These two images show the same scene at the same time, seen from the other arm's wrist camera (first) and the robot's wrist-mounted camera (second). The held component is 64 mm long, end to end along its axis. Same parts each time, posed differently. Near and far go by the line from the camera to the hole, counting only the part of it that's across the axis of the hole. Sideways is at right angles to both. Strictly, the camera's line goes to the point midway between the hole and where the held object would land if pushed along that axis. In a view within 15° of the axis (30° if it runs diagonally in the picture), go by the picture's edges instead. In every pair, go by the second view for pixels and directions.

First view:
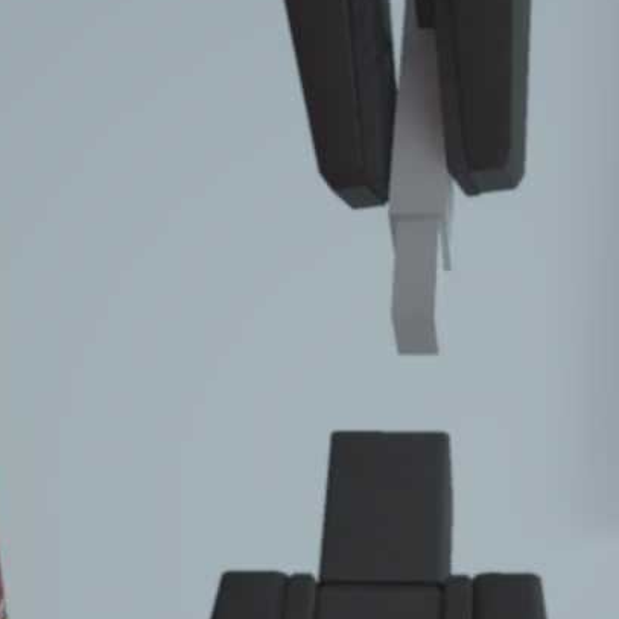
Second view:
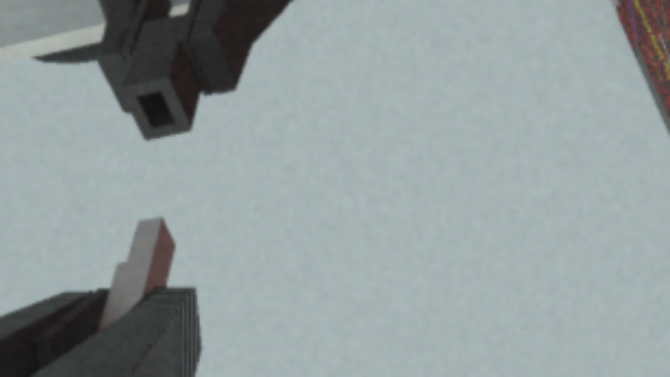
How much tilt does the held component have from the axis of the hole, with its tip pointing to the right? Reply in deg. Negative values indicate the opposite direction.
0

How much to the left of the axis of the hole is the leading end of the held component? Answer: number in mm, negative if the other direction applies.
-6.0

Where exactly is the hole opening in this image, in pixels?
(156, 110)

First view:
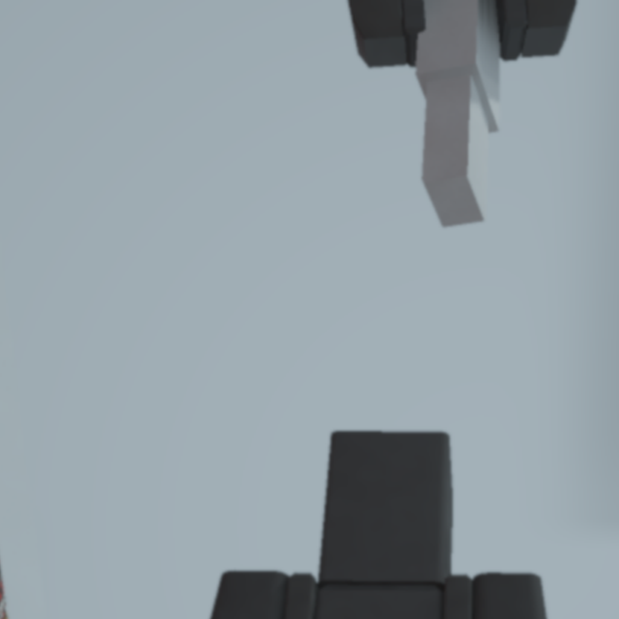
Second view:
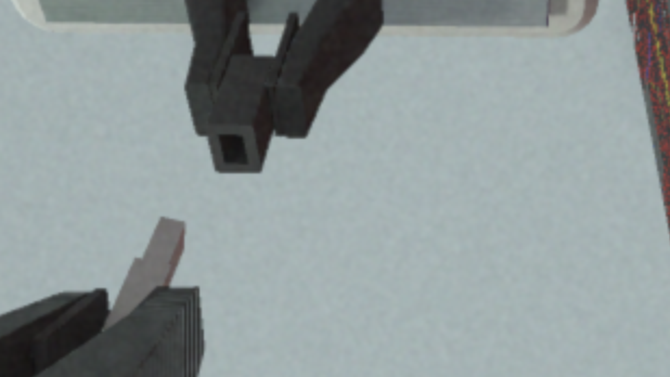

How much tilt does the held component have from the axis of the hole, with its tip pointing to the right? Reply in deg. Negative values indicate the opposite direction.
2

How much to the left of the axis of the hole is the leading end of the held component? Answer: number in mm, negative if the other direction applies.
5.3

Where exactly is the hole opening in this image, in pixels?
(233, 149)

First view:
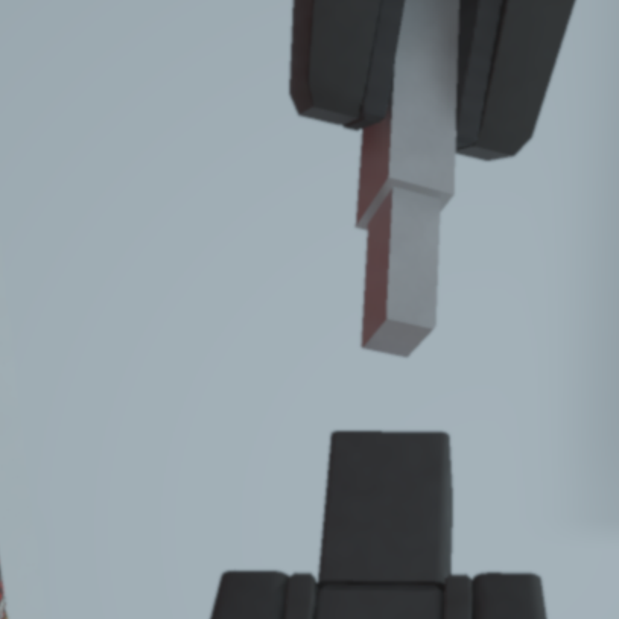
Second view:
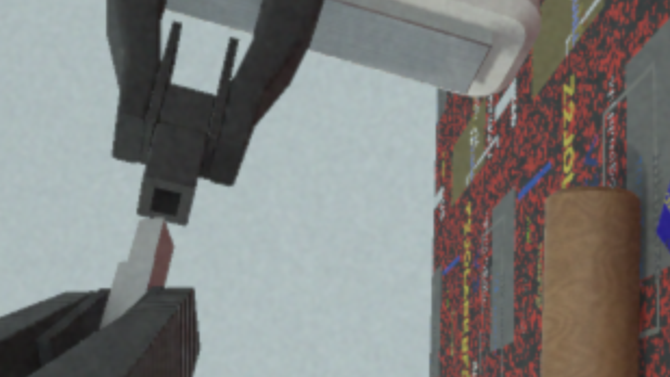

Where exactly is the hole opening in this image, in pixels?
(165, 202)
